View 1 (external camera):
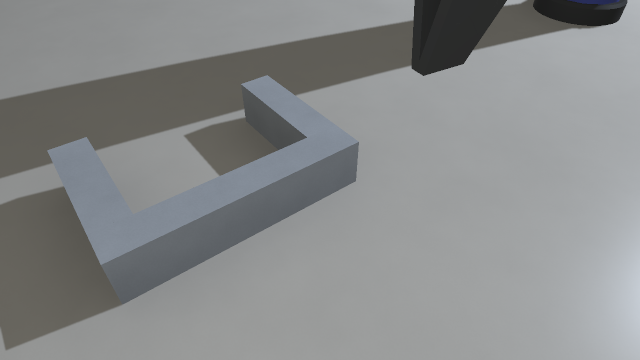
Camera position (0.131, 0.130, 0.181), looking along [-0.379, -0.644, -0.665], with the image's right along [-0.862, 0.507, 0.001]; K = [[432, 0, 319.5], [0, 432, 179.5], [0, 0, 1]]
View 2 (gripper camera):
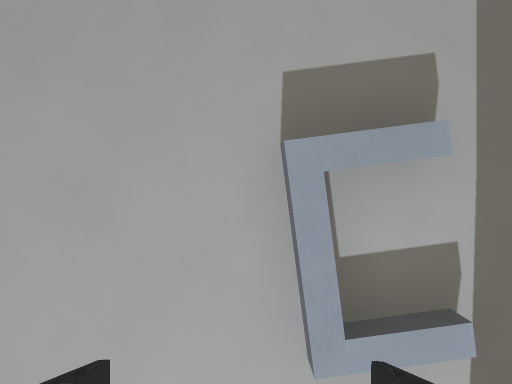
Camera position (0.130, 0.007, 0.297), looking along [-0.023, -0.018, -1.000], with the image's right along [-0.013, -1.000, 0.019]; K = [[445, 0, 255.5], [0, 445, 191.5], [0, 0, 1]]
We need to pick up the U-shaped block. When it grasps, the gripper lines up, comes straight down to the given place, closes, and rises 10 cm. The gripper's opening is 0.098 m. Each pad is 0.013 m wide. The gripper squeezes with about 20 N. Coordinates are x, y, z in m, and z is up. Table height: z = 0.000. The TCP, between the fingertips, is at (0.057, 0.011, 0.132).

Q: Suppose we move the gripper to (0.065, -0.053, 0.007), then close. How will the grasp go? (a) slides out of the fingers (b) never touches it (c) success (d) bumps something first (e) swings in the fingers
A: c

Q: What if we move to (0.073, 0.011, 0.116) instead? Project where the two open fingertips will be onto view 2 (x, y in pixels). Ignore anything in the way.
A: (121, 320) and (359, 321)
